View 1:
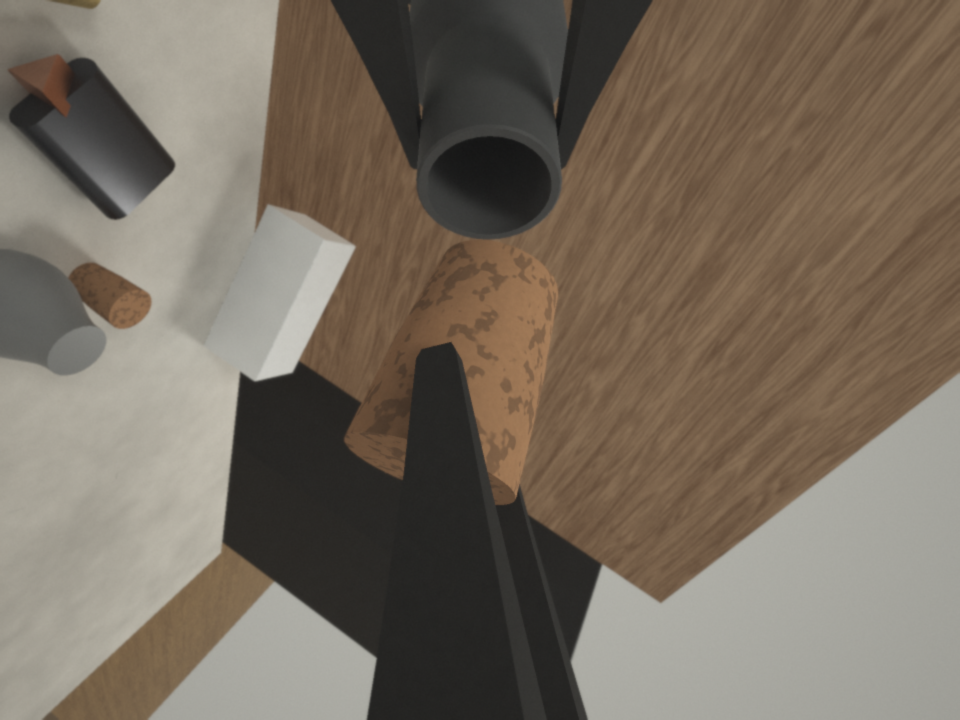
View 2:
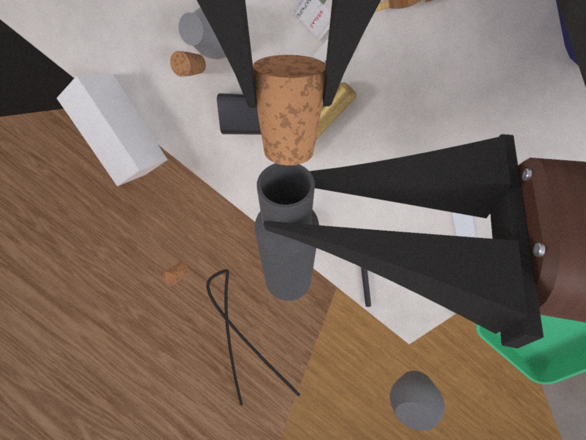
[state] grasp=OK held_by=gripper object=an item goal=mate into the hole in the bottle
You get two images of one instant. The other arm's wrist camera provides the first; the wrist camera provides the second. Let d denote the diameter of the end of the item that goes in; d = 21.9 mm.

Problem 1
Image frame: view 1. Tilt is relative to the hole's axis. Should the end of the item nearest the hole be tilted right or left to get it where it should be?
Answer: left
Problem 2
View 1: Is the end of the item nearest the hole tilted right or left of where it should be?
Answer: right
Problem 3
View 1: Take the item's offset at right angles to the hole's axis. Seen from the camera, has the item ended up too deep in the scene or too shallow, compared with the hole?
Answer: Too shallow
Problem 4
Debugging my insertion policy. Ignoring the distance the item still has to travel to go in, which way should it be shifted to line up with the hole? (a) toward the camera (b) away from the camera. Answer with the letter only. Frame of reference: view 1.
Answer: b
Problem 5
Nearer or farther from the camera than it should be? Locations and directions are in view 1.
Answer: nearer
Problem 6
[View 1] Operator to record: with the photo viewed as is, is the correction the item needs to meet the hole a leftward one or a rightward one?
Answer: Leftward
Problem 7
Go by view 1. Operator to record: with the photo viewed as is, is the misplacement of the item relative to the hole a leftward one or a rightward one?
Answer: Rightward
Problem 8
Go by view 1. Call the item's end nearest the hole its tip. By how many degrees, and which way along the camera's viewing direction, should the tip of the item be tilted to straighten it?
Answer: 3° away from the camera
